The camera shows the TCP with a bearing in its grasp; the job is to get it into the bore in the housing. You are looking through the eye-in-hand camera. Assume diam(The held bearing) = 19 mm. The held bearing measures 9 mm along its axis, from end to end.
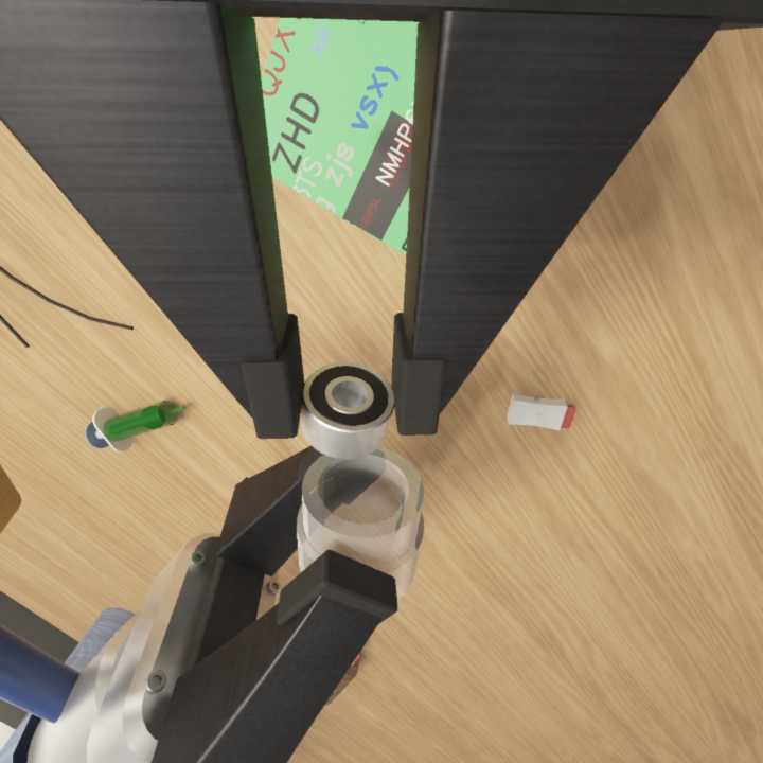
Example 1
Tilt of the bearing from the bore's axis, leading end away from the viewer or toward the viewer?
away
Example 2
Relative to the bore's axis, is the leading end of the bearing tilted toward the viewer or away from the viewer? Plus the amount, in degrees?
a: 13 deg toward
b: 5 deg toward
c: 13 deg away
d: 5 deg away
c
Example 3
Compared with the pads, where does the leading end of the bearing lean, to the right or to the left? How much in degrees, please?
8 deg left
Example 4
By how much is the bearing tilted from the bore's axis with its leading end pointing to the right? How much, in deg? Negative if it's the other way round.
-5
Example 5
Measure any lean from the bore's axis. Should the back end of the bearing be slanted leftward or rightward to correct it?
It should be slanted leftward.
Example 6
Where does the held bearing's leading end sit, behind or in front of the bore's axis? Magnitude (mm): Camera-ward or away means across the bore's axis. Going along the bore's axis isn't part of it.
5.6 mm behind
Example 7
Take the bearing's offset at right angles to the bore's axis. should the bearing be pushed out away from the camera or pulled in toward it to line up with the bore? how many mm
pulled in toward the camera, 5.6 mm
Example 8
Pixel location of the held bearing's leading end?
(344, 422)
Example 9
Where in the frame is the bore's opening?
(363, 485)
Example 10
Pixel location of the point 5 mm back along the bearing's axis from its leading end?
(347, 407)
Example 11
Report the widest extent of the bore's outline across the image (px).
86
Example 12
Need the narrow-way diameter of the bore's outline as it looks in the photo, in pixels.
65
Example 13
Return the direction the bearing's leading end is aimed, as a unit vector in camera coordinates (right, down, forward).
[-0.16, 0.68, 0.71]
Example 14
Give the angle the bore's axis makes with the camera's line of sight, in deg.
43
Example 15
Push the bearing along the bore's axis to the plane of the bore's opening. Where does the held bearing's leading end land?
(343, 466)
